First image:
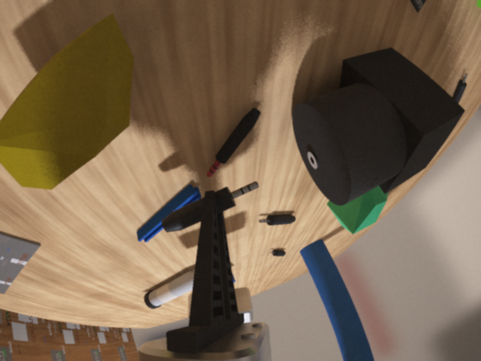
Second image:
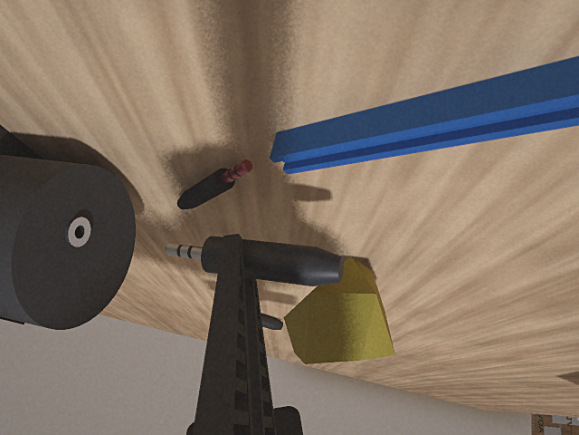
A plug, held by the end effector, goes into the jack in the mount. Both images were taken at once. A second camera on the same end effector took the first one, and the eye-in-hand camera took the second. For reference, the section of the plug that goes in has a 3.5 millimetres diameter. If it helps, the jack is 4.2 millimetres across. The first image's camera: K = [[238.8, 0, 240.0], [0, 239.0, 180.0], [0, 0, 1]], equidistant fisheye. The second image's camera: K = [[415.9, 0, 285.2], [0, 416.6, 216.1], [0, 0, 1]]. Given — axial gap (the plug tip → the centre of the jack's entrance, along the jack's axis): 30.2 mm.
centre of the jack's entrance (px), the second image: (79, 232)
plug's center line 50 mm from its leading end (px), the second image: (335, 269)
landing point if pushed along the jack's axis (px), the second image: (82, 234)
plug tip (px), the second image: (167, 249)
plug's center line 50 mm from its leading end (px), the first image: (167, 225)
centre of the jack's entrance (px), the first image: (312, 160)

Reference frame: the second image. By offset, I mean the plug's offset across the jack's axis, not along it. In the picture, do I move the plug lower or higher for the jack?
Move it higher in the picture.
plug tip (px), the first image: (257, 183)

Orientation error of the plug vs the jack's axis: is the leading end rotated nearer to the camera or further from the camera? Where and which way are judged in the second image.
further
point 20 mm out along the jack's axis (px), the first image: (277, 176)
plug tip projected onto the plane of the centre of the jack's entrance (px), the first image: (312, 159)

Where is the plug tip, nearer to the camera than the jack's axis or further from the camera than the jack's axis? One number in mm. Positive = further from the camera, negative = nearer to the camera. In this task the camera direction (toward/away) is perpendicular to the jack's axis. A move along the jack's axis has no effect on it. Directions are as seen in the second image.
1.4

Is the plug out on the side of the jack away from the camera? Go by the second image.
Yes
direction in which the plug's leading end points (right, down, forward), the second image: [-0.95, -0.08, 0.31]

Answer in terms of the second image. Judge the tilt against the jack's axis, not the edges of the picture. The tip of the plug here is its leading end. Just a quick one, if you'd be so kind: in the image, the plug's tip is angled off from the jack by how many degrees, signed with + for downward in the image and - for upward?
+2.5°
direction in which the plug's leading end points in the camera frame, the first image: [0.91, -0.42, -0.04]

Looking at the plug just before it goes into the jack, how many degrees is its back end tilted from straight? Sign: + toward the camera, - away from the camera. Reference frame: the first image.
-4.3°

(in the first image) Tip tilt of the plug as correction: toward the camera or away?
As correction, the tip should be tilted 4.3° away from the camera.

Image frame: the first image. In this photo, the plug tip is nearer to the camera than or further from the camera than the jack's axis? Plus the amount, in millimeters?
nearer, 1.4 mm

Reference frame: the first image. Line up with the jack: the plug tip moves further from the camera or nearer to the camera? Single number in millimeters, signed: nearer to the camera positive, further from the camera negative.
-1.4
